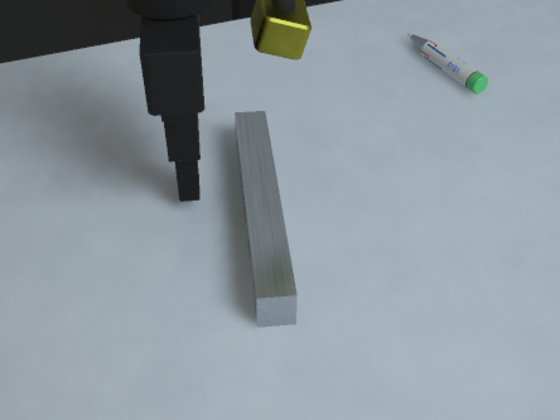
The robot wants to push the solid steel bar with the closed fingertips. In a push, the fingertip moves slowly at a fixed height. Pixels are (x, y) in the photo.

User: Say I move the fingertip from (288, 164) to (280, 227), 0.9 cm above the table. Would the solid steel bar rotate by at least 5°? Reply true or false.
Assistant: false
